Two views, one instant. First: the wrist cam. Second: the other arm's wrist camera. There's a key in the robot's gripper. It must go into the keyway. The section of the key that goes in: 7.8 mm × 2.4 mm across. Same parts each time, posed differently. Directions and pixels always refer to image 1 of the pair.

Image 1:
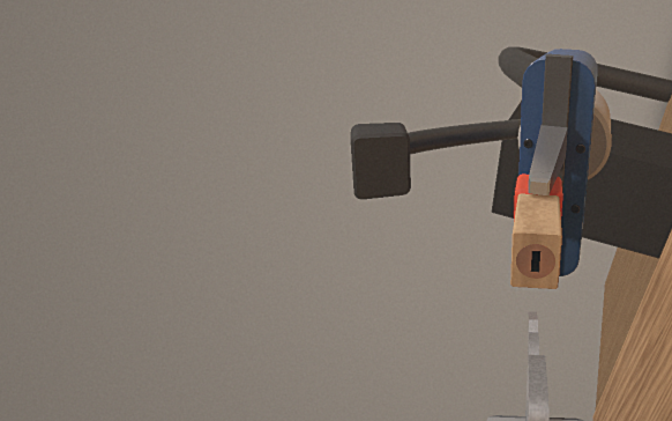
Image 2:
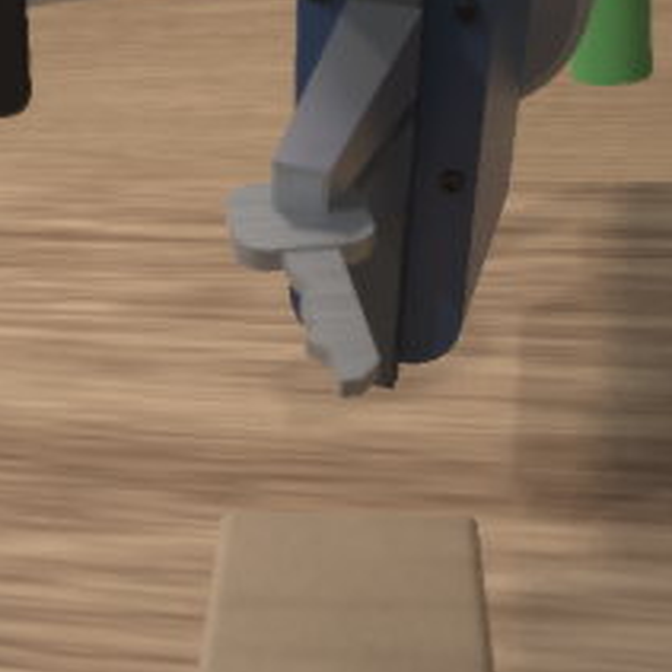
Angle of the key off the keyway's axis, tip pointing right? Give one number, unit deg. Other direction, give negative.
-2
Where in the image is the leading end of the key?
[532, 315]
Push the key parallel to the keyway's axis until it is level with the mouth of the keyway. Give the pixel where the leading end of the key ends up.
[535, 261]

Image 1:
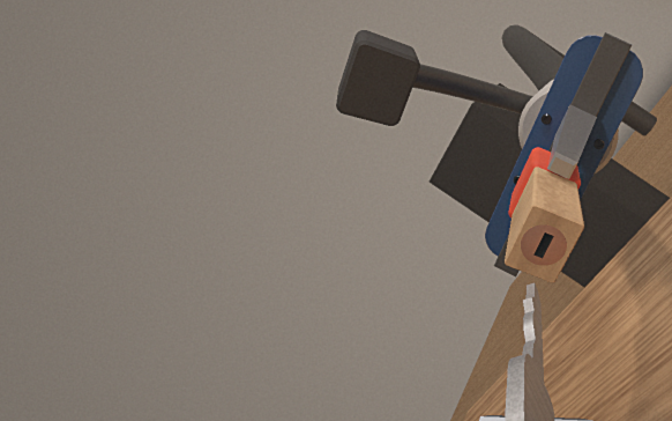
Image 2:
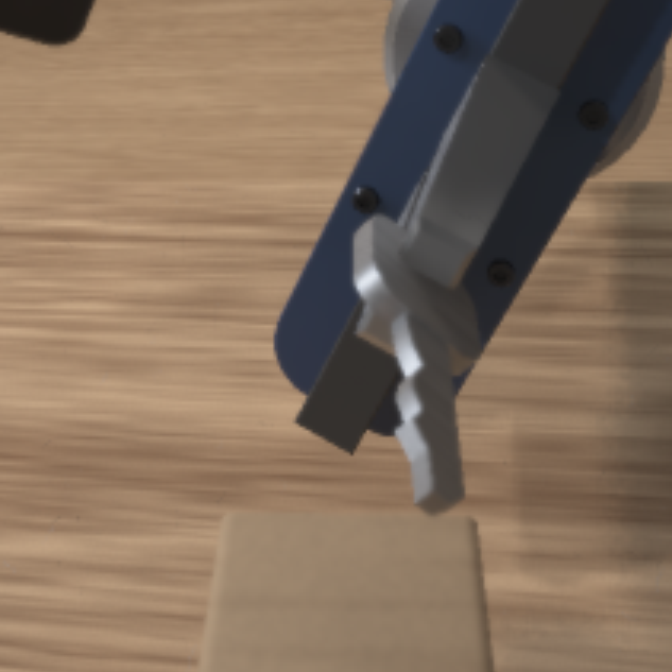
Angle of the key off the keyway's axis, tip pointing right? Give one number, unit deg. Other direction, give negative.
-2
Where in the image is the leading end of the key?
[531, 287]
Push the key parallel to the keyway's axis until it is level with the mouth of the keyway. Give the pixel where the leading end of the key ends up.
[533, 266]

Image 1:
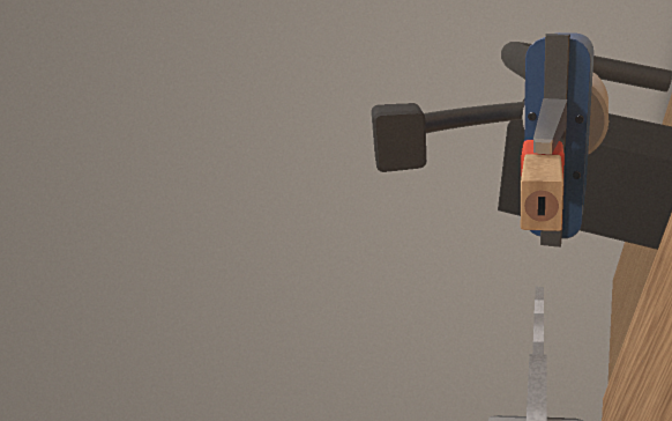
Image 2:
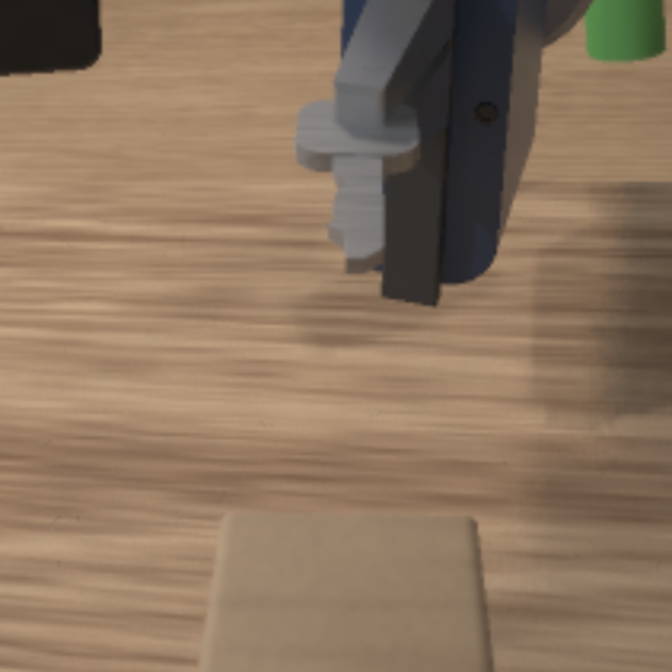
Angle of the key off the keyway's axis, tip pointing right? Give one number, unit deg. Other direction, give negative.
0
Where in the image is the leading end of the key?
[539, 290]
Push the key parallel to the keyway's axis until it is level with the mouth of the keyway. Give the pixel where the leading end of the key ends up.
[541, 206]

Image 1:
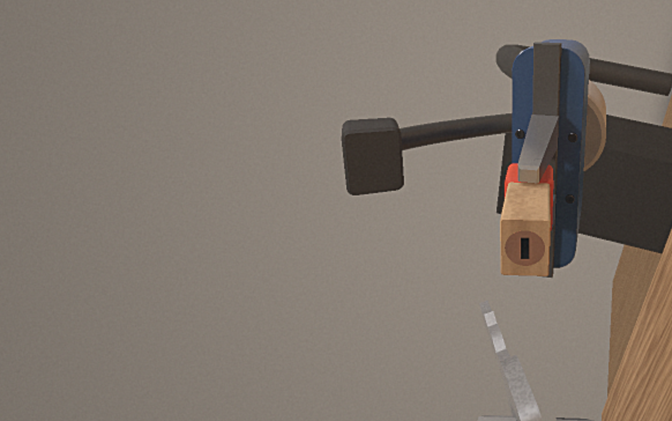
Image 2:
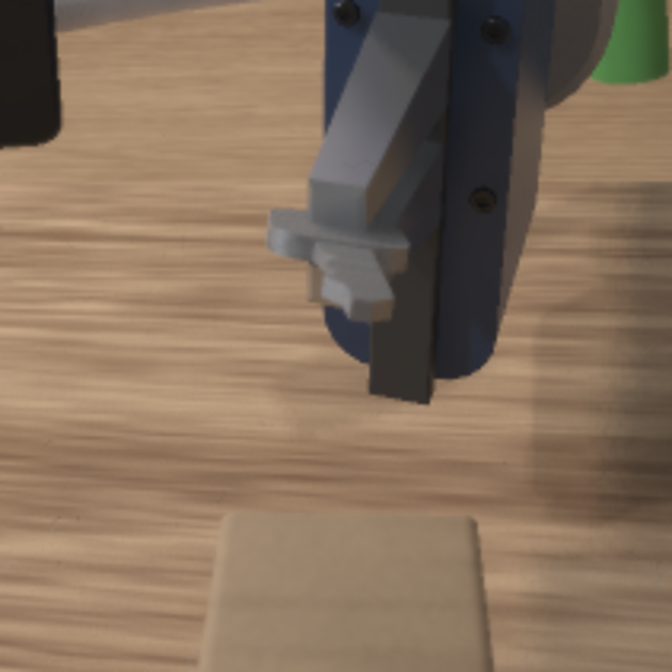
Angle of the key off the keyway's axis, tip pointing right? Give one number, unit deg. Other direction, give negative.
-19
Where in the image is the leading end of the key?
[484, 305]
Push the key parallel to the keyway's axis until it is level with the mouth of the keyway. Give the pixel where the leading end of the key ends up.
[496, 249]
